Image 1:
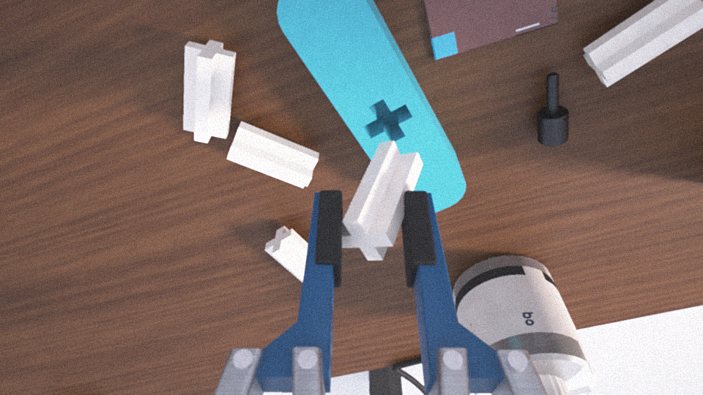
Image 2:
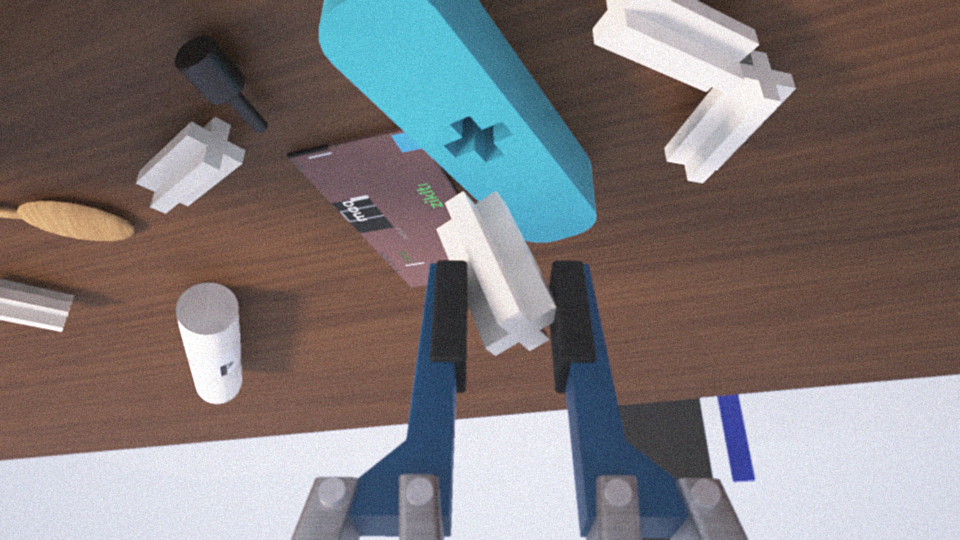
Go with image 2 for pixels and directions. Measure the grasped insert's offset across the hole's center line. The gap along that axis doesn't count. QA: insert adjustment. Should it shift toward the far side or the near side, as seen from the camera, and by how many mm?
Far side, 2 mm

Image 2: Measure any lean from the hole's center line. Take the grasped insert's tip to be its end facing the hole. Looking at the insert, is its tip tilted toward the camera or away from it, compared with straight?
away

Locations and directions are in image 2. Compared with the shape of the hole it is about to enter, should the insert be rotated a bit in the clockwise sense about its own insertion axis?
No

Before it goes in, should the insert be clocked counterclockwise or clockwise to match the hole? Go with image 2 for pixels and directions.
counterclockwise

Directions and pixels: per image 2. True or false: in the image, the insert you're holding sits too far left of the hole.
True

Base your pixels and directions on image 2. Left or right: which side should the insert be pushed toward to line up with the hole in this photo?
right

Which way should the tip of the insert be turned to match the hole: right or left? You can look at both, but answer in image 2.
Right

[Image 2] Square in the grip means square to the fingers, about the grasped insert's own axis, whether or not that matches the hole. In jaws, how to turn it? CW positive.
+28°

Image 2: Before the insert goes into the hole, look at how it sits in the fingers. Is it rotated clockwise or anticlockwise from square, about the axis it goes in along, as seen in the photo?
It's rotated anticlockwise from square.

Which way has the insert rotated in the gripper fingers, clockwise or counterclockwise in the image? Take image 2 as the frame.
Counterclockwise
